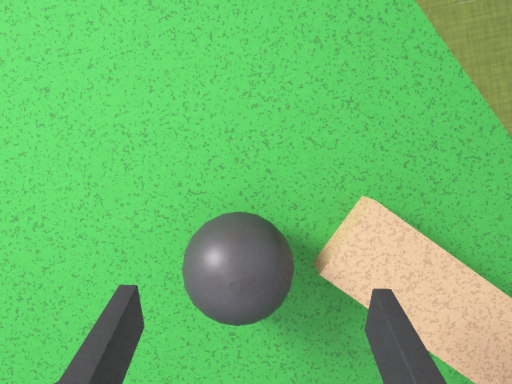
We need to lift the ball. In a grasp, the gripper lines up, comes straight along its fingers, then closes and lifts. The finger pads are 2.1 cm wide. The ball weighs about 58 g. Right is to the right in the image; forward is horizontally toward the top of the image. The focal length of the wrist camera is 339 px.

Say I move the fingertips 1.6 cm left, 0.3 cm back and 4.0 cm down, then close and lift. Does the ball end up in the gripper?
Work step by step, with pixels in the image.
Open fingertips: [136, 277] and [309, 280]
Their height above the table: 3.4 cm
Way in: clear.
The fingers overlap it by 2.1 cm from their tips.
Width at the pads: 5.4 cm
Once gripped, the pads press on it about 10° from head-on.
Weight: about 58 g
Center of mass: [238, 266]
The pads can hold that.
Answer: Yes.
